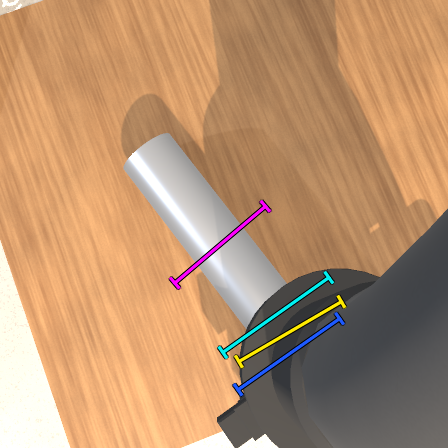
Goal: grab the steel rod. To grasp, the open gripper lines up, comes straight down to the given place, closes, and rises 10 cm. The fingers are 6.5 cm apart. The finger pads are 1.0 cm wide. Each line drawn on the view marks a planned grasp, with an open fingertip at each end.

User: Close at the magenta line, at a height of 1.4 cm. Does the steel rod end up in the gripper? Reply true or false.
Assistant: true
